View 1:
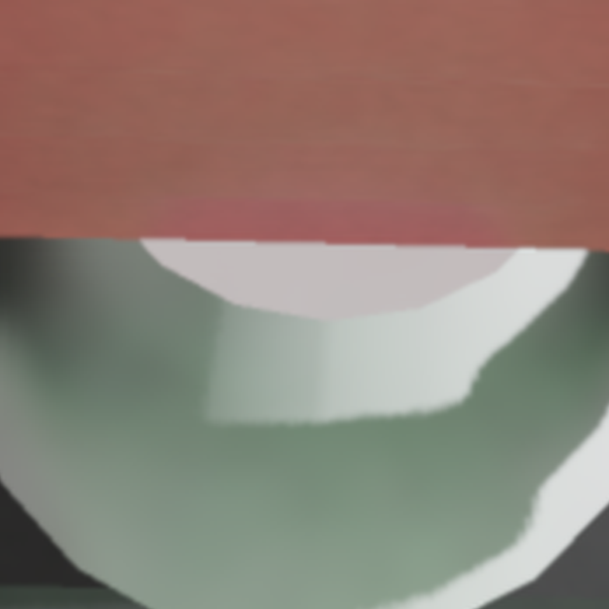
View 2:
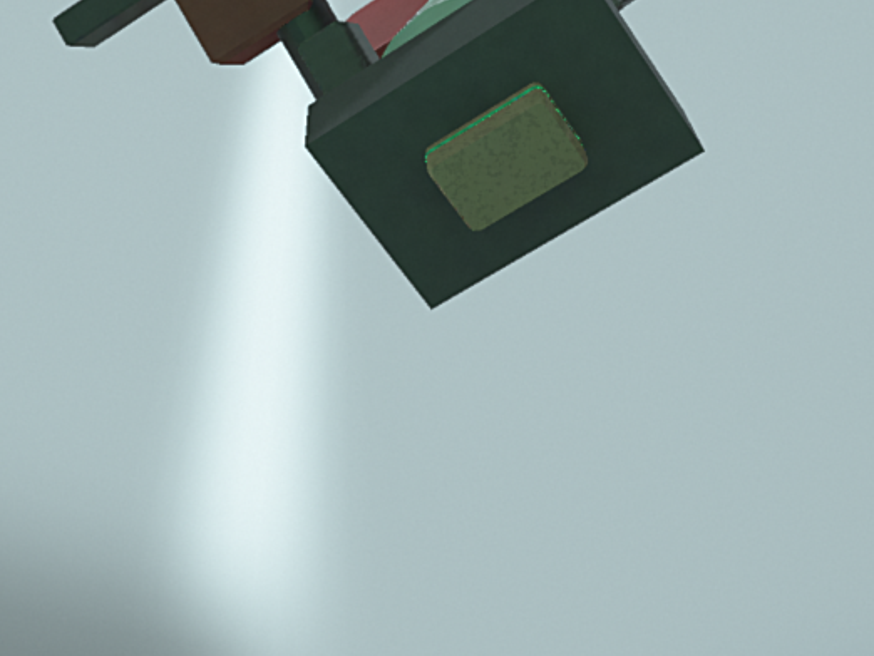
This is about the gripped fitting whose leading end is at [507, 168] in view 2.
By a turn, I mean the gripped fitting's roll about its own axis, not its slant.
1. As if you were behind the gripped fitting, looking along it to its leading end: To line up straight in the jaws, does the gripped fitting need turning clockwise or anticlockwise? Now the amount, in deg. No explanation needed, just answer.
1 deg anticlockwise
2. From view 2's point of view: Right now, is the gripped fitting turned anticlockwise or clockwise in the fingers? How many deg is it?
1 deg anticlockwise
